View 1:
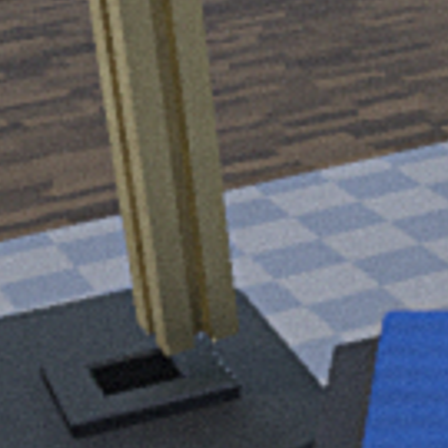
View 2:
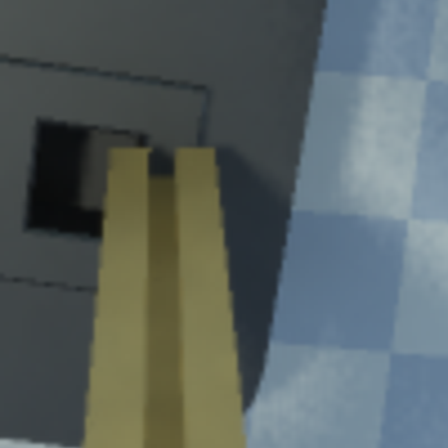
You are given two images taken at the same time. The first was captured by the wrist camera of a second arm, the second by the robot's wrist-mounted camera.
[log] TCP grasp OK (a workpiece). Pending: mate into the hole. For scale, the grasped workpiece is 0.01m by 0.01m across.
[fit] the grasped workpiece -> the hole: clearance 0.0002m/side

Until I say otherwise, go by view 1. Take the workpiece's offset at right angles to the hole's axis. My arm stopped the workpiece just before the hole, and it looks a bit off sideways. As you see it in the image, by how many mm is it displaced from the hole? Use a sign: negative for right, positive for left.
-7.5 mm

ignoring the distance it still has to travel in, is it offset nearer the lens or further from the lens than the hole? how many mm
further from the lens, 1.4 mm

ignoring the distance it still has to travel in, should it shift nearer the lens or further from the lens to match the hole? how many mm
nearer the lens, 1.4 mm

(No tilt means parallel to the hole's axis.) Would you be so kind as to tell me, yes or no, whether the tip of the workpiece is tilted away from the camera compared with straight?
Yes

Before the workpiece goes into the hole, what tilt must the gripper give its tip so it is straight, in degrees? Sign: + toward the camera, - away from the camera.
+8°

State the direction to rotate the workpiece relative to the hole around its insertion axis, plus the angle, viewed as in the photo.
clockwise, 8°
